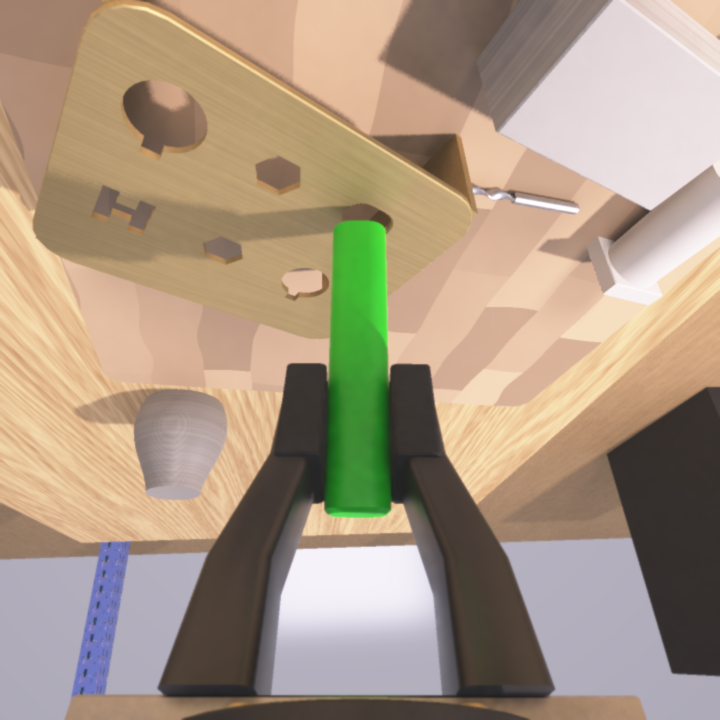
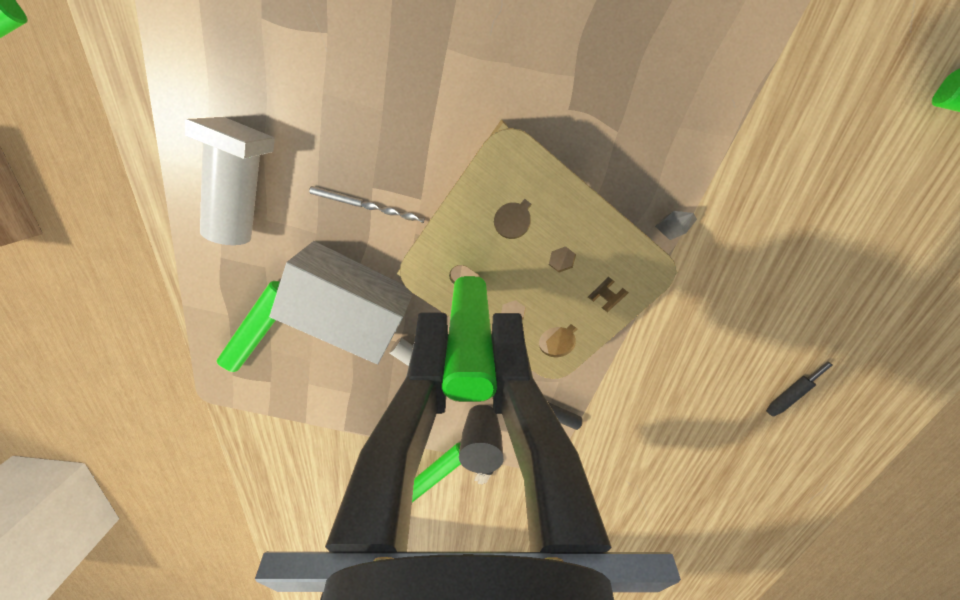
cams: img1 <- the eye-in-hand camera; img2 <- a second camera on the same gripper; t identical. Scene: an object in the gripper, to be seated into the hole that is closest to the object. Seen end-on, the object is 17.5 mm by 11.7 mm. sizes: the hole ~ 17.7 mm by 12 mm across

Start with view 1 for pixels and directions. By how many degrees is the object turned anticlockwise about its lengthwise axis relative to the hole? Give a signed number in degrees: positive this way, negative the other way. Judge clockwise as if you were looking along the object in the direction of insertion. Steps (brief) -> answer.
Across its leading end, its midline runs from (337, 229) to (381, 229)
Matched to the hole, that would run from (340, 220) to (376, 238)
So it's rolled about 36° anticlockwise
Answer: 36
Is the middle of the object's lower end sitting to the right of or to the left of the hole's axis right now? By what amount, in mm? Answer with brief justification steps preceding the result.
Leading end at (359, 229), hole at (367, 221)
Gap along the axis ≈ 5.2 mm
Pushed straight in, it lands at (358, 218)
Its miss has a component of 8.5 px to the left
Scale that way ≈ 2.95 px/mm
Offset = 8.5 / 2.95 = 2.9 mm
Answer: 2.9 mm left
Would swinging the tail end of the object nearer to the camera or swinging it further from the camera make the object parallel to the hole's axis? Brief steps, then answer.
If it were straight, the object would be seen about 46° from end-on
It's seen about 51° from end-on
Its tail end leans 51 - 46 = 5° further from the camera, so its leading end points nearer to the camera
Answer: nearer
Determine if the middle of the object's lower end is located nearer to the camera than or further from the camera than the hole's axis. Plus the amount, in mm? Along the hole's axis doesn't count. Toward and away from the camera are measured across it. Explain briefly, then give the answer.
View 1: leading end at (359, 229), hole at (367, 221)
View 2: leading end at (470, 285), hole at (465, 278)
Let g be the gap along the axis, d the offset away from view 1's camera, and s the offset to the right in view 1
s ≈ -2.9 mm
In view 1 it looks 2.5 mm out along the axis: 0.71 g + 0.7 d + 0.01 s = 2.5
In view 2 it looks 3.2 mm out along the axis: 0.42 g - 0.89 d + 0.18 s = 3.2
Solving: g = 5.2 mm, d = -1.7 mm
Answer: 1.7 mm nearer
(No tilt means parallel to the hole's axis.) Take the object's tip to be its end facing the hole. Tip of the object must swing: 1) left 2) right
1
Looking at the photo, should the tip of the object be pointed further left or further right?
It should be pointed further left.
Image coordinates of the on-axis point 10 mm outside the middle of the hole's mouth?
(368, 243)
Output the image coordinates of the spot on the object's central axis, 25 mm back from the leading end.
(359, 293)
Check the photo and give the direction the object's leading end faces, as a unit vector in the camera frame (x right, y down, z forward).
[0.00, -0.90, 0.43]
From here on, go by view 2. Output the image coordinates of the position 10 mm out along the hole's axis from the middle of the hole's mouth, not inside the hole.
(464, 286)
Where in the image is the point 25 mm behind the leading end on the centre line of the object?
(470, 304)
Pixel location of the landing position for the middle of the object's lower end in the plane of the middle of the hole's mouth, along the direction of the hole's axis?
(470, 281)
